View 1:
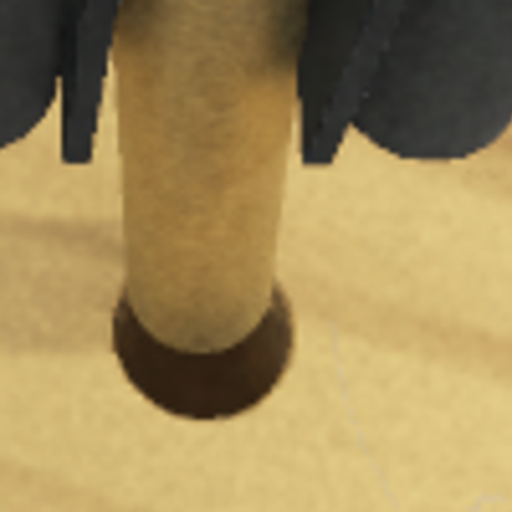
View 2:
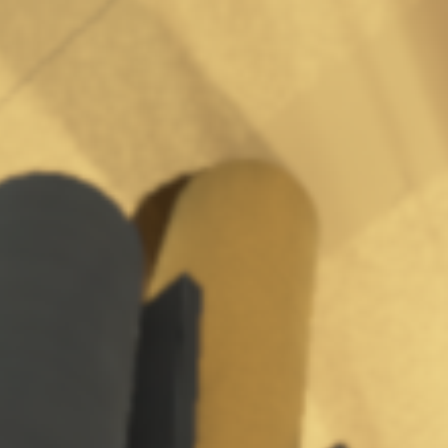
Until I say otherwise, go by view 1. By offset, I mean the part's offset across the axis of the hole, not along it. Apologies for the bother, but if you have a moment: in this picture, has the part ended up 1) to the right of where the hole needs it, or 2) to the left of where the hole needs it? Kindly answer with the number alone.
2
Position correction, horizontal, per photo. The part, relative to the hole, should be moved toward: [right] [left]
Right
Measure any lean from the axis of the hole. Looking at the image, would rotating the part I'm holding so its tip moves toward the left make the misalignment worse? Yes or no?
No
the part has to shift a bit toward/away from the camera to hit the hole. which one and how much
toward, 3.1 mm
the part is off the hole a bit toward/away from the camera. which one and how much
away, 3.1 mm
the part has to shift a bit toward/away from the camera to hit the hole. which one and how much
toward, 3.1 mm
